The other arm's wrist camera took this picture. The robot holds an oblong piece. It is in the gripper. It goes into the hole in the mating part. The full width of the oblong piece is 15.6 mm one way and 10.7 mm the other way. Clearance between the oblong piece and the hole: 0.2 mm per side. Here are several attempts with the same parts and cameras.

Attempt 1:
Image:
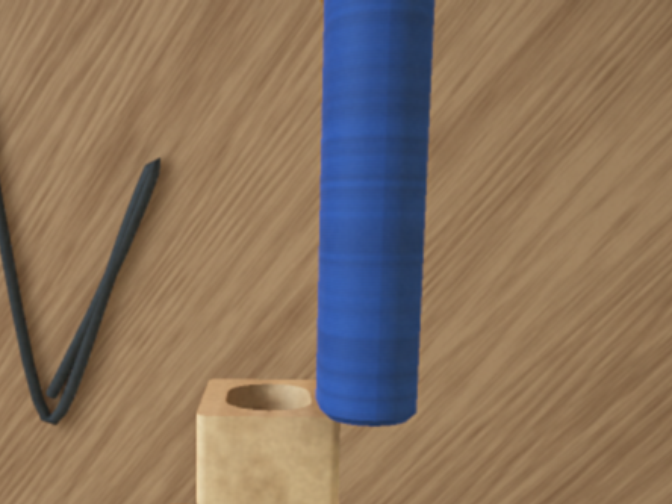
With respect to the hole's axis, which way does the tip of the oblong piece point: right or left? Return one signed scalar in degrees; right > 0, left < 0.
0
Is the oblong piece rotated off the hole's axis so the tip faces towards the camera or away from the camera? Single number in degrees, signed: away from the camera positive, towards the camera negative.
0
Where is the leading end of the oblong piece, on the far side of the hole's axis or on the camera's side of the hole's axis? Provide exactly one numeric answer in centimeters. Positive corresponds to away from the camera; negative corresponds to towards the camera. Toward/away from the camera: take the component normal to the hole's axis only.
-1.19

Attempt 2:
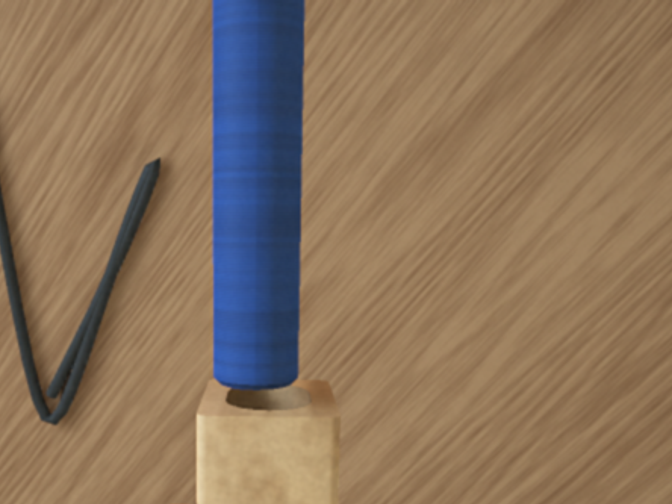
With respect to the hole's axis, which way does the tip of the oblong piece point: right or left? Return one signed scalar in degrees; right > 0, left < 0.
0
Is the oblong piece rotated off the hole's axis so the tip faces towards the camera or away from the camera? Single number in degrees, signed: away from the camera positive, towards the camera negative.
0
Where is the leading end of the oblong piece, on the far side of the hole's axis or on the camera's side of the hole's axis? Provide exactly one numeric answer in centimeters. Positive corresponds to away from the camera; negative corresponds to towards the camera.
-0.16

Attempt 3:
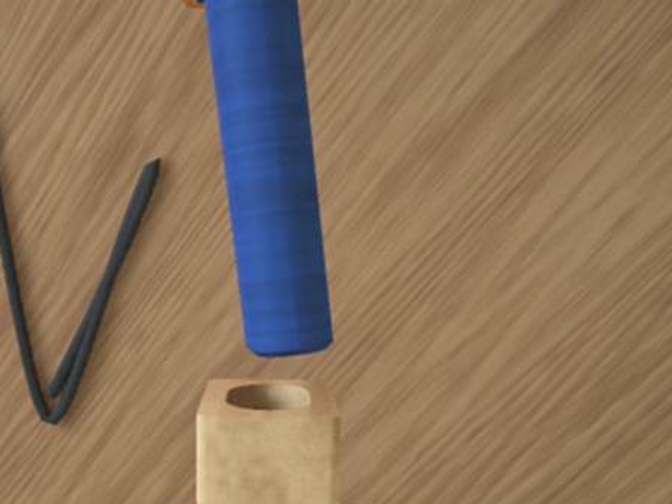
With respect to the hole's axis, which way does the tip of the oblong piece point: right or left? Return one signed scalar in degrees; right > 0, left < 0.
7
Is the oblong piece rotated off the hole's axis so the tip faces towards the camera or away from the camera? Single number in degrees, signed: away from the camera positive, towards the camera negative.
-2
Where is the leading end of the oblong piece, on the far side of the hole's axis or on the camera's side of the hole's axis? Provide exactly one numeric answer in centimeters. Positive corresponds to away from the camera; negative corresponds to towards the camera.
0.10

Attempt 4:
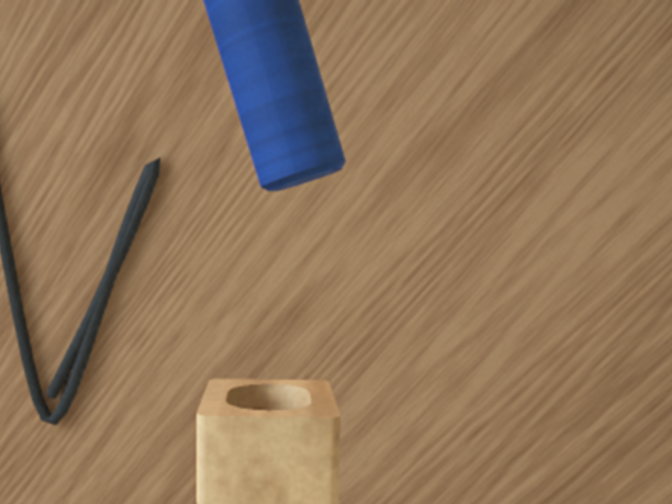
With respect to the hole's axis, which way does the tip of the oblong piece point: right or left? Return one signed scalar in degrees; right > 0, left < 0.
18
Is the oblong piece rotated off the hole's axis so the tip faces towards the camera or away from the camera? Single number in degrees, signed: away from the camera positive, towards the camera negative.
-1
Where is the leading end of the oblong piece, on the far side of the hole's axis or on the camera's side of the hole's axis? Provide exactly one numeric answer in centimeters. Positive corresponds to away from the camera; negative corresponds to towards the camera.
0.23

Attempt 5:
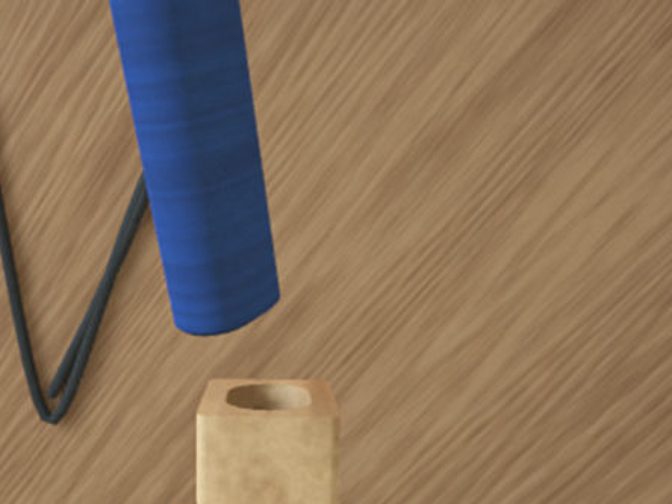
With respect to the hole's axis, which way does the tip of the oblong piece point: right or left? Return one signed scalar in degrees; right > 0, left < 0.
9
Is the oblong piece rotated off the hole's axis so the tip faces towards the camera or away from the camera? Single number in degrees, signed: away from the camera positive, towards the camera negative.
15

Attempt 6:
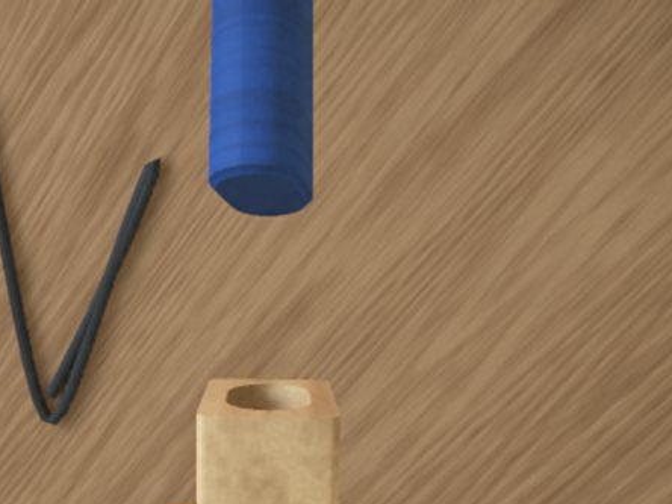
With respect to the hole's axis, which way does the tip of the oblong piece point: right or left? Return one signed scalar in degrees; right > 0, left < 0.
0
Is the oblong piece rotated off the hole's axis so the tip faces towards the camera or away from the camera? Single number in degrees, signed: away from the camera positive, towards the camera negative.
-19
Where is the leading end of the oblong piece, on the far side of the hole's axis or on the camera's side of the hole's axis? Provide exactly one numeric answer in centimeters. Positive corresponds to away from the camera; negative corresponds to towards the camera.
-0.77

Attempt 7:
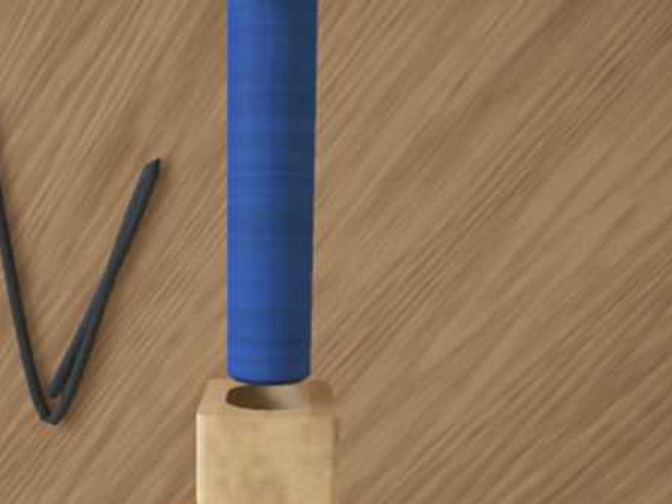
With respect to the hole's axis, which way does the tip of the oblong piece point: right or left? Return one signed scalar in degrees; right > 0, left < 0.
0
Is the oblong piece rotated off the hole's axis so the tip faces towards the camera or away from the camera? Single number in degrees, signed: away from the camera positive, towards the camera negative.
0
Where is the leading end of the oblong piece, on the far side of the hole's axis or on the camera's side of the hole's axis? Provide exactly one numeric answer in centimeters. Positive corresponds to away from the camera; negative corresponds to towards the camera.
0.00

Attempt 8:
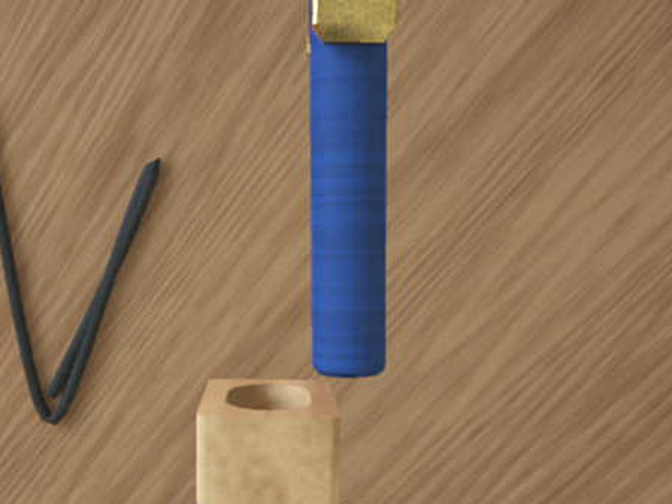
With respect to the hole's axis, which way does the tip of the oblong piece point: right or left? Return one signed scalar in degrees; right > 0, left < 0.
2
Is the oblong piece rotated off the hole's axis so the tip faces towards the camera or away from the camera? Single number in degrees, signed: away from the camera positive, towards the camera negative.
-1
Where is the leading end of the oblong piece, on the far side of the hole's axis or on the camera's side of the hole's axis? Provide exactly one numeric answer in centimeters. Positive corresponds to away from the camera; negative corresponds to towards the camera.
1.76
